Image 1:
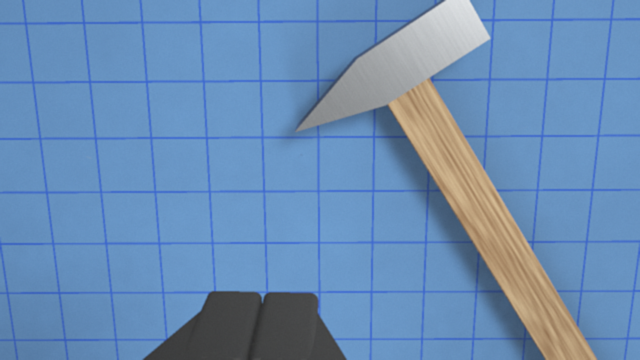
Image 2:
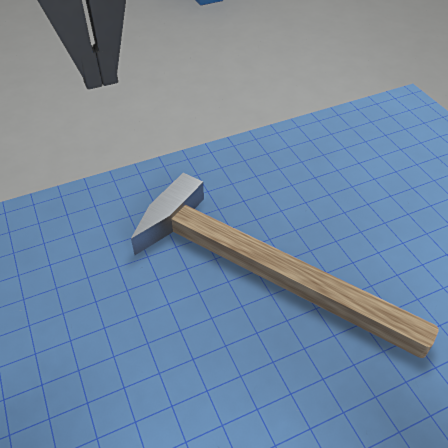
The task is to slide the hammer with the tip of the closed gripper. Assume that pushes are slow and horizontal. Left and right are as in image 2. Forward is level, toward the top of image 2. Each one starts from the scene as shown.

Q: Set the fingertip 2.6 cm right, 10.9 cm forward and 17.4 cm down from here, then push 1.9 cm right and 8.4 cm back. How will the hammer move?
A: It slides, and turns clockwise by about 15° (seen from above).

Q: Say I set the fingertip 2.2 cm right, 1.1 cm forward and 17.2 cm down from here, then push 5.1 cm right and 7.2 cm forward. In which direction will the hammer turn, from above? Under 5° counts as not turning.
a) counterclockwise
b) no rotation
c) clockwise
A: a

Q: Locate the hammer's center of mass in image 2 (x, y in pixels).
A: (186, 217)

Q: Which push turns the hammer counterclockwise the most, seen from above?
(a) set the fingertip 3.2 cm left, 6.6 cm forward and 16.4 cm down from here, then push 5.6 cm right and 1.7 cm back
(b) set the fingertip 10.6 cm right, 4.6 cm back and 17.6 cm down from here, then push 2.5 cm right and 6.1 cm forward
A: (b)

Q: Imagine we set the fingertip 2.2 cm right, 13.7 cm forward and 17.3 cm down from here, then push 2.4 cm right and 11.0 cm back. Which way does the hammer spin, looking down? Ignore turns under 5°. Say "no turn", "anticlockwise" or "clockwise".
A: clockwise

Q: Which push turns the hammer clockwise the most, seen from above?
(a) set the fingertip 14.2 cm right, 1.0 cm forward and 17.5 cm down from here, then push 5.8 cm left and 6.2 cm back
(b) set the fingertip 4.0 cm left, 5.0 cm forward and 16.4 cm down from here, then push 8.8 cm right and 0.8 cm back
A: (a)
